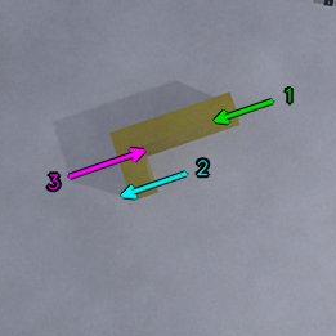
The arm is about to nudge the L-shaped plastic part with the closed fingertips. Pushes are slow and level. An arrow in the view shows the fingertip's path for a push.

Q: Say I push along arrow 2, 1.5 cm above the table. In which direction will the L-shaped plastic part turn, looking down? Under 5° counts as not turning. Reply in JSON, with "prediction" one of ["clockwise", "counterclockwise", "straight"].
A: {"prediction": "clockwise"}
